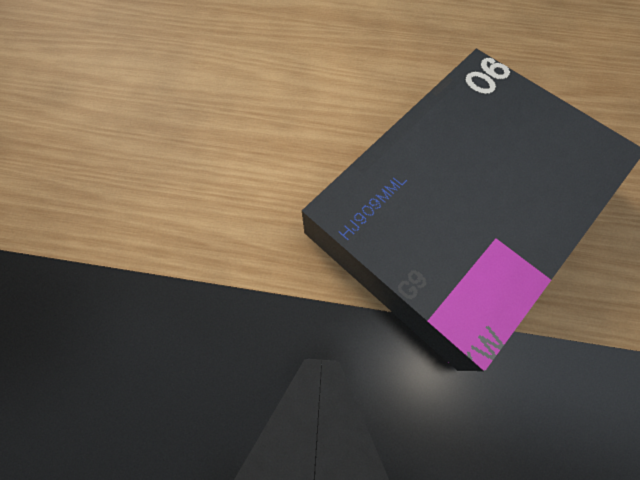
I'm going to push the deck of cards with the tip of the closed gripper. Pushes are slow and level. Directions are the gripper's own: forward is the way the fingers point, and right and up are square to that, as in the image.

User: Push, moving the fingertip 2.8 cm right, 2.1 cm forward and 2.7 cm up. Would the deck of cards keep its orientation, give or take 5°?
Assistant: Yes
